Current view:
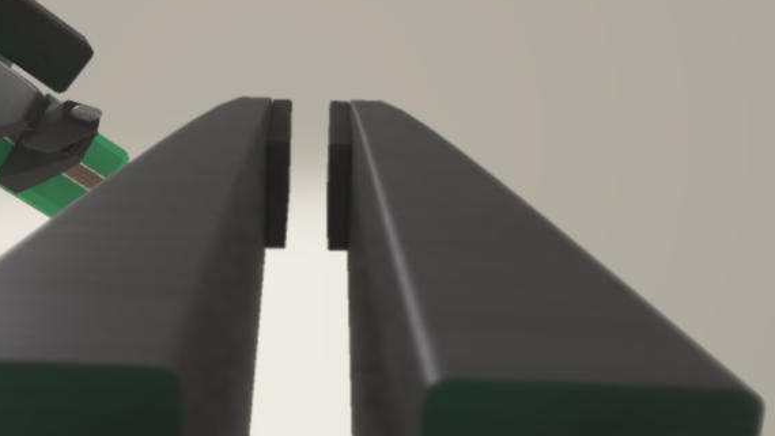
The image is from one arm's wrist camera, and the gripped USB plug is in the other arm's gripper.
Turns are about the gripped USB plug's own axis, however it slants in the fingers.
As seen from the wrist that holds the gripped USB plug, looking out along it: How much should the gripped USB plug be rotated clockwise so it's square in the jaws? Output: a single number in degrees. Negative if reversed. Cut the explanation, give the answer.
-17
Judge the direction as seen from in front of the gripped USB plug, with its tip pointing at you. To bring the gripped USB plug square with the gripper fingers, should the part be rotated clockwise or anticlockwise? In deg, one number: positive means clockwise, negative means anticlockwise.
17
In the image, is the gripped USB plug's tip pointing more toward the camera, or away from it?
toward
